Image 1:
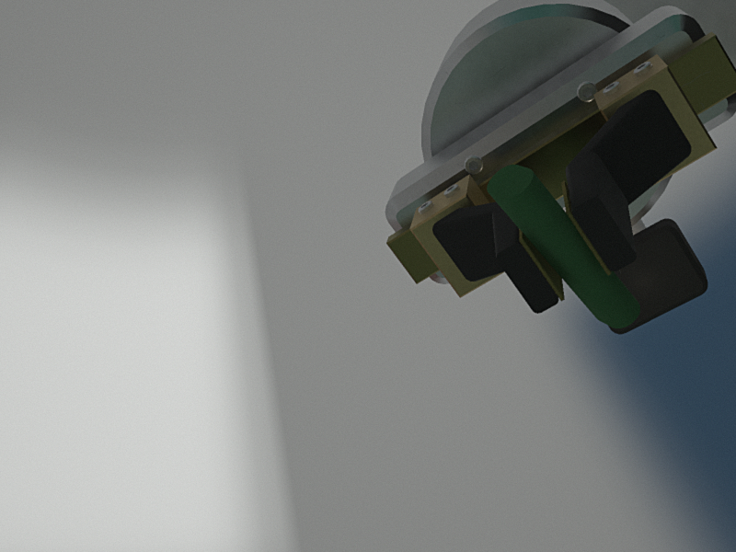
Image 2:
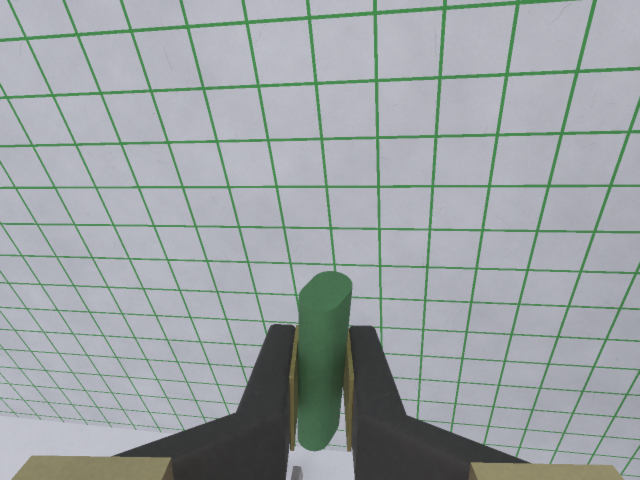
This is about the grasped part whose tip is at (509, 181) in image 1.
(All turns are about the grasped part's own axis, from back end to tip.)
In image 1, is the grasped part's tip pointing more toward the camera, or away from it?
toward
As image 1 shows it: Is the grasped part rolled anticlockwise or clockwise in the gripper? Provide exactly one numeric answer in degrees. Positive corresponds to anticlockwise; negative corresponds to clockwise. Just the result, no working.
+29.5
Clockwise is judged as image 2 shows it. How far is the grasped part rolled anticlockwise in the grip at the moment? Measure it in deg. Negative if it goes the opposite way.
-29.5
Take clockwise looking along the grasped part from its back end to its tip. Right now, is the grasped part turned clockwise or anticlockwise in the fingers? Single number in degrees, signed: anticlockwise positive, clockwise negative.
-29.5
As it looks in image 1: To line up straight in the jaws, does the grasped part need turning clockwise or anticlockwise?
clockwise
